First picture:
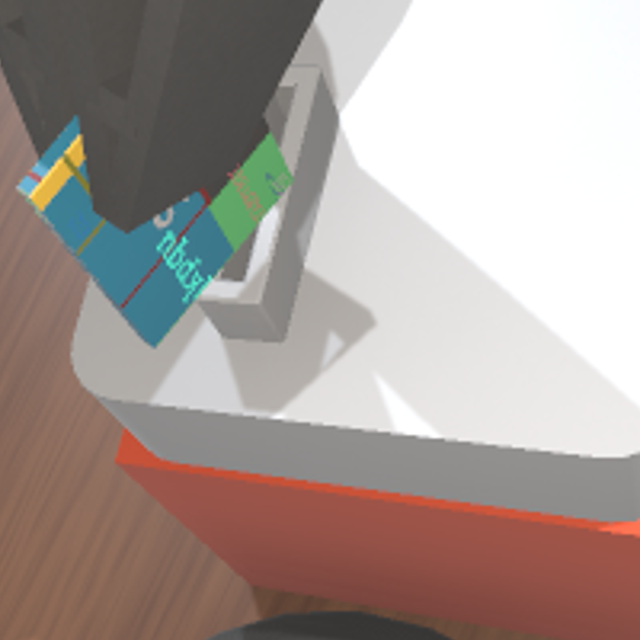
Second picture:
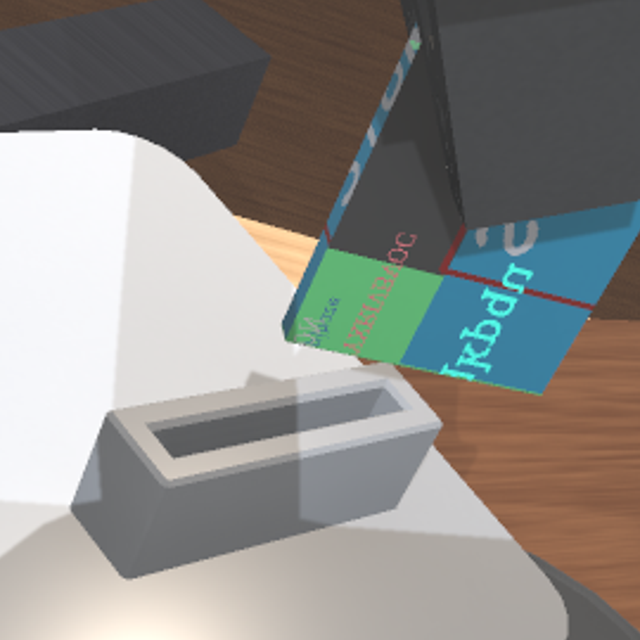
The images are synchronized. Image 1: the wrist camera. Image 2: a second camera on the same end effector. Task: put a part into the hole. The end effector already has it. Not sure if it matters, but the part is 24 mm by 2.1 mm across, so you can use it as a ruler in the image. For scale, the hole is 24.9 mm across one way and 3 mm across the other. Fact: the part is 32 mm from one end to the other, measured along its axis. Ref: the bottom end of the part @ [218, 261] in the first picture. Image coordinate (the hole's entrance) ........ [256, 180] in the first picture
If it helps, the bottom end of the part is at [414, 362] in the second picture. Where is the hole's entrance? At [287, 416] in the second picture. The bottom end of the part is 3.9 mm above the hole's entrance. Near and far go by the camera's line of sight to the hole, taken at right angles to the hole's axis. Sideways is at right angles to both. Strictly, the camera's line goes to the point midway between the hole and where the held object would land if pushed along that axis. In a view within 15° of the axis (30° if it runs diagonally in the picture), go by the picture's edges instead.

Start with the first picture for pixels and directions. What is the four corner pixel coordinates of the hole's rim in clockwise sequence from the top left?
[269, 83], [293, 84], [242, 279], [218, 277]
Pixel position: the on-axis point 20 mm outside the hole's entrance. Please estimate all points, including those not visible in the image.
[200, 75]
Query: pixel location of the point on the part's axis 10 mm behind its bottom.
[188, 214]
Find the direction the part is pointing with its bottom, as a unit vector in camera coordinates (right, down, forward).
[0.36, 0.27, 0.90]
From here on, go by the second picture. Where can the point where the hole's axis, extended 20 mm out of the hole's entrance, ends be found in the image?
[383, 217]
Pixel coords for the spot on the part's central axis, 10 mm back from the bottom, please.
[463, 270]
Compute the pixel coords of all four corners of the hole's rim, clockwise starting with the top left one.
[153, 426], [386, 382], [406, 406], [174, 454]
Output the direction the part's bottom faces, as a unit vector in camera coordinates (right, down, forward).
[-0.44, 0.63, 0.64]
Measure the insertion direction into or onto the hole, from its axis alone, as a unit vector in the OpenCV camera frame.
[-0.45, 0.63, 0.63]
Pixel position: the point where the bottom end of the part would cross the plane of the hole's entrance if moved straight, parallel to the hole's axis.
[397, 396]
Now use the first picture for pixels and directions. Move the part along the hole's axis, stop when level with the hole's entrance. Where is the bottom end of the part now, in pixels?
[228, 277]
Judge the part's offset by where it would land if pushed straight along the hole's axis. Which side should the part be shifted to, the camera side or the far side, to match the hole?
The far side, 9.2 mm.
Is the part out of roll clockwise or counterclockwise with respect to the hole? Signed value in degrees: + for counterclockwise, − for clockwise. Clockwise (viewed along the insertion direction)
-27
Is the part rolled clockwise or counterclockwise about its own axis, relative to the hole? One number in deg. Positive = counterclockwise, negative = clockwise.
-27
